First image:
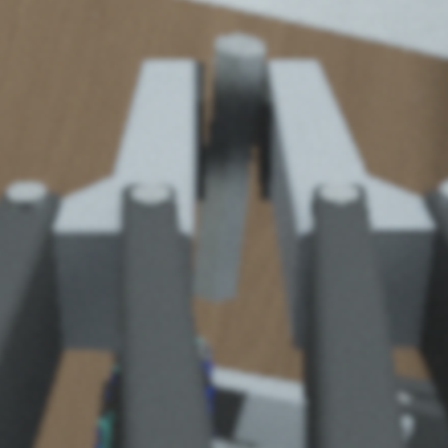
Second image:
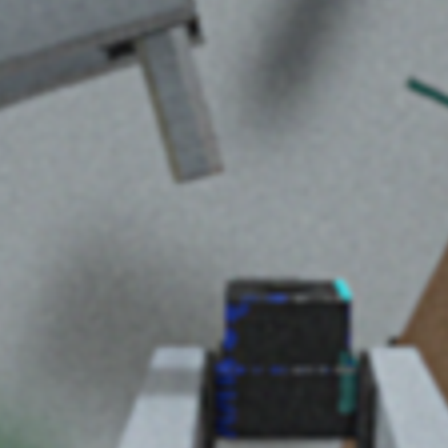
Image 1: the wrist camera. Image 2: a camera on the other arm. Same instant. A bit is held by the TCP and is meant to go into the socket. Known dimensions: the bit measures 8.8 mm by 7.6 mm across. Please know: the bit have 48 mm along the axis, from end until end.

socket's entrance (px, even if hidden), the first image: (162, 355)
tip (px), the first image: (213, 290)

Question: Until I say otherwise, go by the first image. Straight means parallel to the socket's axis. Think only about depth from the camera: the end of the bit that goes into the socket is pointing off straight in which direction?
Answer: Away from the camera
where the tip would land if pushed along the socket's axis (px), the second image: (201, 296)

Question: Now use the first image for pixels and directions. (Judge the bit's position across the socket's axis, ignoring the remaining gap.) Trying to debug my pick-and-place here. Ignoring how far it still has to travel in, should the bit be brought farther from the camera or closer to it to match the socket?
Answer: Farther

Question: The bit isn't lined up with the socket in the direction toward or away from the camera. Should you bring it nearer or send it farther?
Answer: Farther
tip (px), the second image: (200, 178)
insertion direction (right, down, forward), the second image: [-0.01, 0.98, 0.21]
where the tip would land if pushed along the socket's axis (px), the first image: (199, 388)
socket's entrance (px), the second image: (286, 288)

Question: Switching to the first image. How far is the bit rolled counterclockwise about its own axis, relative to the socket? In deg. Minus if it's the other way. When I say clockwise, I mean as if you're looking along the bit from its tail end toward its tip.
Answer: -2

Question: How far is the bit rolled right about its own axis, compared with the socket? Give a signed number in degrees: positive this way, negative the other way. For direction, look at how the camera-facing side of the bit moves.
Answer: -2

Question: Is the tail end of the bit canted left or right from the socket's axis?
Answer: left

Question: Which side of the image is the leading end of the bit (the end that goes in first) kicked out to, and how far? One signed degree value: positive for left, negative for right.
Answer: -2°
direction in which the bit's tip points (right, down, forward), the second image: [0.27, 0.95, 0.15]
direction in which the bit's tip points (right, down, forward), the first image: [-0.09, 0.93, 0.37]
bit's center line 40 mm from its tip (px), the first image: (235, 87)
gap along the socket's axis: 19.6 mm
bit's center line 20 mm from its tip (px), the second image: (166, 61)
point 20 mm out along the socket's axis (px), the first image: (175, 261)

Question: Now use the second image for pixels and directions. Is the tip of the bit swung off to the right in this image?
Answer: Yes.

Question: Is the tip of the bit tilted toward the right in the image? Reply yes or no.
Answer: yes
